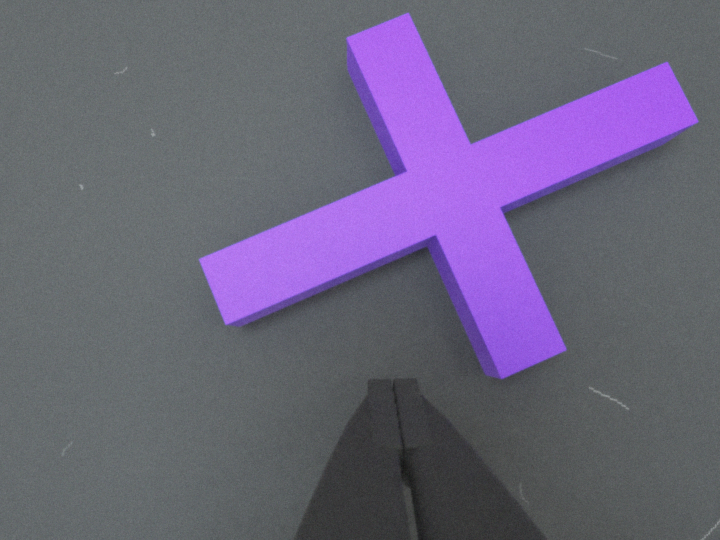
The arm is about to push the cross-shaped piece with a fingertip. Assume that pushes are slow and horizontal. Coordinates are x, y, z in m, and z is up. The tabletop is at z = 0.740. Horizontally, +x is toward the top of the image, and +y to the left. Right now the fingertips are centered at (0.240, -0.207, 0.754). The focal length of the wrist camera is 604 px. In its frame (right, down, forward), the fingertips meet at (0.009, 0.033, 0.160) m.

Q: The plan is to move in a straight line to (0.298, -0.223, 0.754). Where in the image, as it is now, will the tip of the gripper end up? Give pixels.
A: (450, 183)

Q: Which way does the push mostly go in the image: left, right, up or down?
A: up

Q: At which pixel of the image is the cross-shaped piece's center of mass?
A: (447, 197)

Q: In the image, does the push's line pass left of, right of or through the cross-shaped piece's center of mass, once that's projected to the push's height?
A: Through it

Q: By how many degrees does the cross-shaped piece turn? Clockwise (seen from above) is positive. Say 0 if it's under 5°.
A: 0

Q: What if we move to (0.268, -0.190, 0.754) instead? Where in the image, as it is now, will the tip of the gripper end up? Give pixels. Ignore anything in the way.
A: (330, 290)

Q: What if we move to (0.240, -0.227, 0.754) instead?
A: (468, 395)
